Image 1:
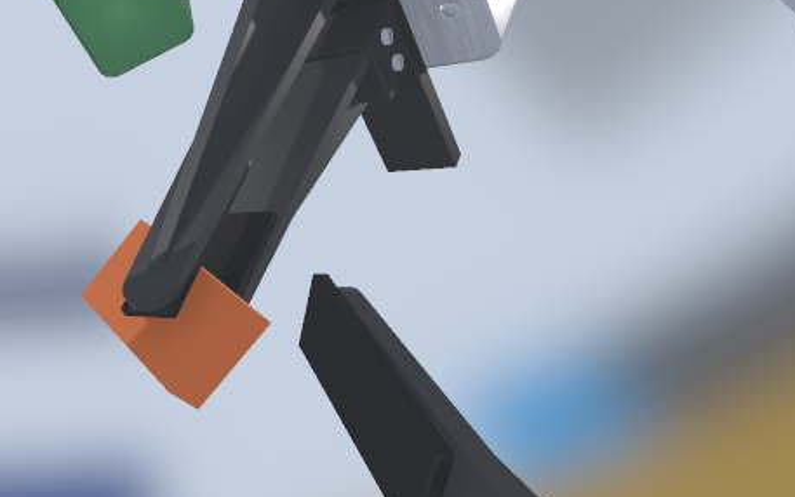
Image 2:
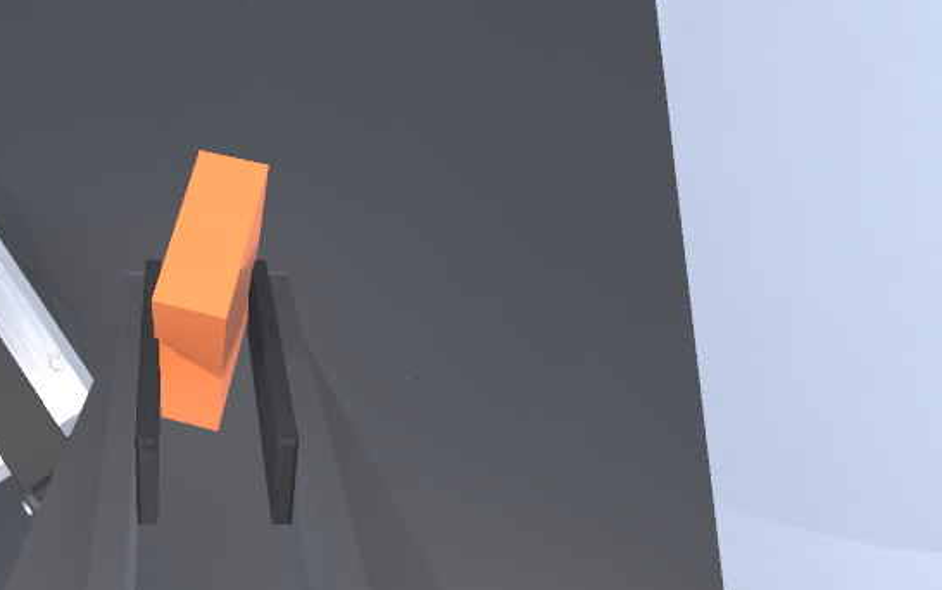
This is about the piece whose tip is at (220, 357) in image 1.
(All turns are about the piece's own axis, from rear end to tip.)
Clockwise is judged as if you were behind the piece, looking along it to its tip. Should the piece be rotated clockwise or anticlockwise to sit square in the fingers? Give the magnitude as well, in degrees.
anticlockwise, 16°
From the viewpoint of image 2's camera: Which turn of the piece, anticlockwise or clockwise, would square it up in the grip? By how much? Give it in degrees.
anticlockwise, 16°
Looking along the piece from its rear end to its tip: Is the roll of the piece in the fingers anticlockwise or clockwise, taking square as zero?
clockwise
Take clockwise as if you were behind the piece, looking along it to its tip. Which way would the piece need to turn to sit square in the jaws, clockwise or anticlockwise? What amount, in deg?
anticlockwise, 16°
